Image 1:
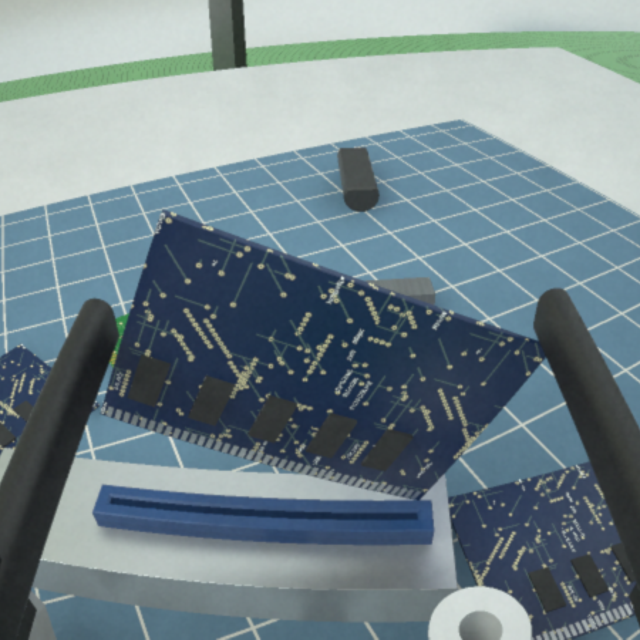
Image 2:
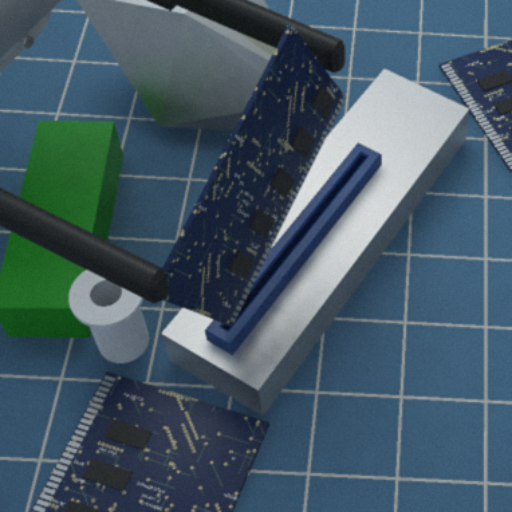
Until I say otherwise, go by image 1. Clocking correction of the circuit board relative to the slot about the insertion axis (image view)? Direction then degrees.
CW 3 deg
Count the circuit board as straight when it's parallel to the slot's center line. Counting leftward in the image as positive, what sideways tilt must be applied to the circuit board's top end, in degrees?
24°
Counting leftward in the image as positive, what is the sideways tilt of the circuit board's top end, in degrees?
-24°
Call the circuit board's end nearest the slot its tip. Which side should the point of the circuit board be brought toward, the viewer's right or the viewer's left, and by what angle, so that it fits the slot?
The viewer's right, 24°
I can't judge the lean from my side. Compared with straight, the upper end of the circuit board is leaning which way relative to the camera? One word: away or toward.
toward
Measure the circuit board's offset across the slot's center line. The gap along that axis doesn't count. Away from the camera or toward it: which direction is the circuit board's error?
Toward the camera.
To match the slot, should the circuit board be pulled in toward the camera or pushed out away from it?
Pushed out
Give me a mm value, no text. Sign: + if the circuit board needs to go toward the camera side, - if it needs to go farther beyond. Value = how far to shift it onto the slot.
-0.9
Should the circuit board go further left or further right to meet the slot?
left
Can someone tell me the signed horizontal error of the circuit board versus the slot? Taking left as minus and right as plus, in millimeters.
+4.0 mm
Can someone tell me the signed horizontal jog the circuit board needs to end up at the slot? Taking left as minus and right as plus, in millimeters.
-4.0 mm
